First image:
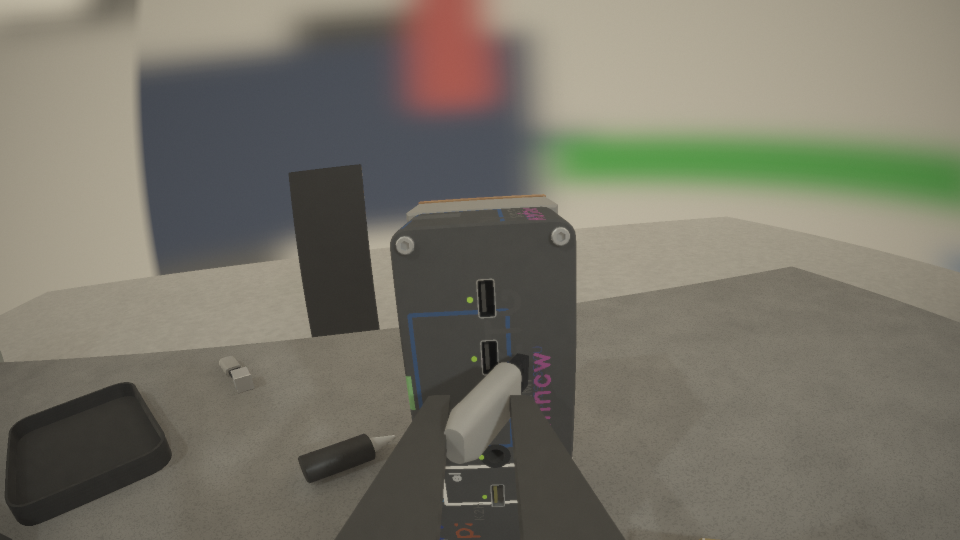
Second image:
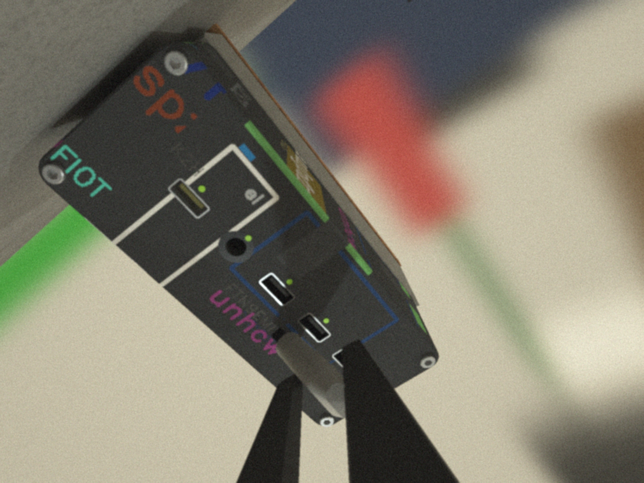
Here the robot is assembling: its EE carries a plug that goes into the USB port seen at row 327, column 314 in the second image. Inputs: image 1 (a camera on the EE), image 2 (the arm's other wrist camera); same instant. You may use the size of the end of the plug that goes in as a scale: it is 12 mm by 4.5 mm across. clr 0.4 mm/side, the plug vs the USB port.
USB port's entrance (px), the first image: (489, 357)
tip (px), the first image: (522, 369)
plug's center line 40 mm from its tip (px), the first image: (466, 433)
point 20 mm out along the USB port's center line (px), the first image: (490, 385)
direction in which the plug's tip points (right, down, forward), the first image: [0.46, -0.26, 0.85]
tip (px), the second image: (284, 342)
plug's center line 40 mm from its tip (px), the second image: (331, 389)
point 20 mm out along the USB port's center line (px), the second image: (317, 365)
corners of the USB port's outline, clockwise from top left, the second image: (298, 320), (309, 313), (330, 334), (319, 342)
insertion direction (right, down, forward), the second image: [-0.07, -0.43, 0.90]
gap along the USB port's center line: 2.9 mm
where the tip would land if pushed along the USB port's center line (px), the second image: (284, 337)
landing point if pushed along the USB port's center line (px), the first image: (522, 365)

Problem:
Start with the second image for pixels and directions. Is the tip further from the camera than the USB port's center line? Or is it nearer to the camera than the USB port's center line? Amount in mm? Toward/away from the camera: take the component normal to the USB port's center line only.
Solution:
further, 3.6 mm

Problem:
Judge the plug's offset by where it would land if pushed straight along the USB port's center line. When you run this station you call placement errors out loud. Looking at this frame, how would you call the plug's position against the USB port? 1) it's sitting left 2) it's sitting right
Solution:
1

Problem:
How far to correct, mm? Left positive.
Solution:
-11.1 mm

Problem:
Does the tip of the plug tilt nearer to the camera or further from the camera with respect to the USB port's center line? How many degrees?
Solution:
further, 18°

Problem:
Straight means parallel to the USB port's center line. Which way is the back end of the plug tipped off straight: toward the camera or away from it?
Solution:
The back end is tipped toward the camera.
